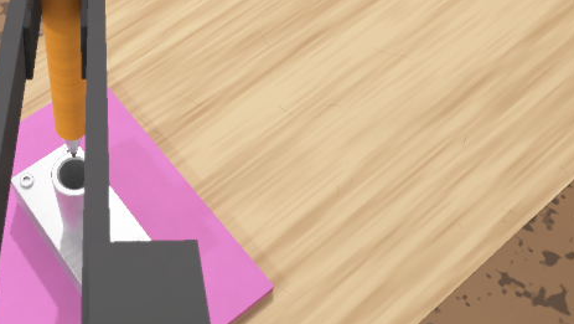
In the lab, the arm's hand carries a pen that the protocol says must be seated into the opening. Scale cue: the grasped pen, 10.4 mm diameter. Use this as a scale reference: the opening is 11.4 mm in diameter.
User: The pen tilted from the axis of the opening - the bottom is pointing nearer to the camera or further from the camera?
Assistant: further
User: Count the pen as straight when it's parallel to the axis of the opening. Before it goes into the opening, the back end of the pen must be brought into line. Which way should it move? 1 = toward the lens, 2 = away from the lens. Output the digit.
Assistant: 2
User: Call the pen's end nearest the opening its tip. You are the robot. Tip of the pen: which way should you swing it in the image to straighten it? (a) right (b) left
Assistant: a
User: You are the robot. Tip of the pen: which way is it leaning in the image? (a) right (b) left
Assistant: b
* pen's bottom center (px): [74, 156]
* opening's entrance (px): [75, 173]
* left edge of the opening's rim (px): [59, 176]
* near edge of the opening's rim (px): [77, 187]
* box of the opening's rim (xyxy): [58, 158, 91, 188]
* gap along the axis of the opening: 12.7 mm
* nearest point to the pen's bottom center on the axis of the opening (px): [71, 156]
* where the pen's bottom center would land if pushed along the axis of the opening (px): [77, 172]
